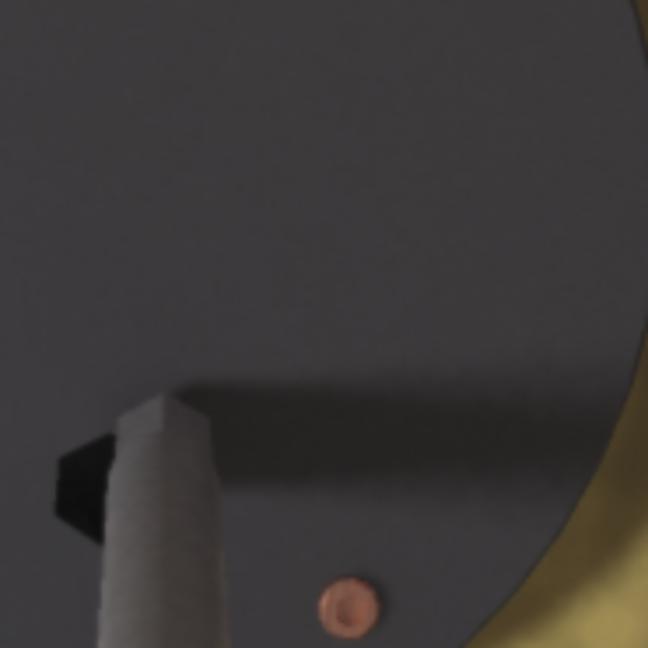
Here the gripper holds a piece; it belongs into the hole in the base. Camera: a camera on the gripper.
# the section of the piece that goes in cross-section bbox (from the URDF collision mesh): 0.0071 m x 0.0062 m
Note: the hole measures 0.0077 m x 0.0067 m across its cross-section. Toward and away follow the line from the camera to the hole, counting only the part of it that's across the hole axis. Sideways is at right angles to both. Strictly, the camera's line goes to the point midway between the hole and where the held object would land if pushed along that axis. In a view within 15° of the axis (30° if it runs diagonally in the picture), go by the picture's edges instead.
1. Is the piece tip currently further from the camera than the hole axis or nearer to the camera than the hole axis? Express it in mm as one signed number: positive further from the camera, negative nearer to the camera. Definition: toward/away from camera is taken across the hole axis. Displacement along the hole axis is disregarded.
-2
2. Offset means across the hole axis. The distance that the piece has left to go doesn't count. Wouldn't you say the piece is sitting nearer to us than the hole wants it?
Yes
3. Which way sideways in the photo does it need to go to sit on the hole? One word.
left
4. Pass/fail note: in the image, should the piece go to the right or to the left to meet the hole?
To the left
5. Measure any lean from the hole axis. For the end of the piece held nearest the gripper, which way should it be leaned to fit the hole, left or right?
right
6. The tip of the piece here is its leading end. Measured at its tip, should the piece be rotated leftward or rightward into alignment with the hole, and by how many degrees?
Leftward, 8°
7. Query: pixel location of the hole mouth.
(105, 489)
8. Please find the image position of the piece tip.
(163, 443)
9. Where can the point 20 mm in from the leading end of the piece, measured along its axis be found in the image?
(163, 535)
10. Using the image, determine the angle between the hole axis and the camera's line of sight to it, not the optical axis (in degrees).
16
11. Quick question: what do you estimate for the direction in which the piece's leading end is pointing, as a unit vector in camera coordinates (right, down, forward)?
[0.00, 0.00, 1.00]
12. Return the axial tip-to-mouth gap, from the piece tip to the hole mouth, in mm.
2
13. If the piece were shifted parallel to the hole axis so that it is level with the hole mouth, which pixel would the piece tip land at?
(159, 435)
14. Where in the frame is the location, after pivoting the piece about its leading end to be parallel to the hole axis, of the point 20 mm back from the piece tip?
(206, 523)
